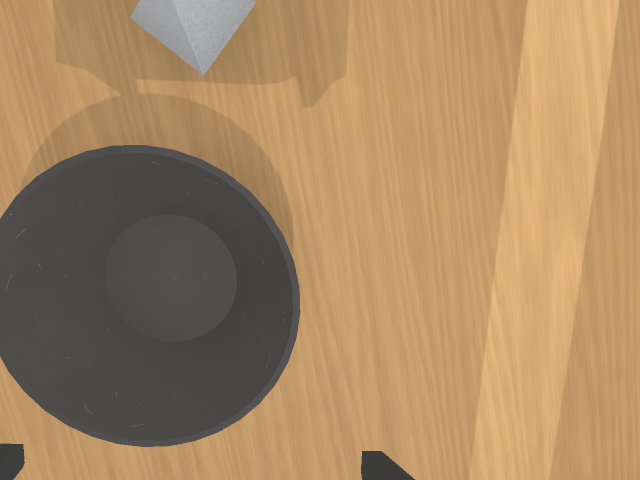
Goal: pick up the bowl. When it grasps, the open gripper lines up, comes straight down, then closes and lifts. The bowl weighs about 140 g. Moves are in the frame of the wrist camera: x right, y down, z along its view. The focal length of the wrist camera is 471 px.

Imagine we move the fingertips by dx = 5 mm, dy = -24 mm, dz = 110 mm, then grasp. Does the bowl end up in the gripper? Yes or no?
No
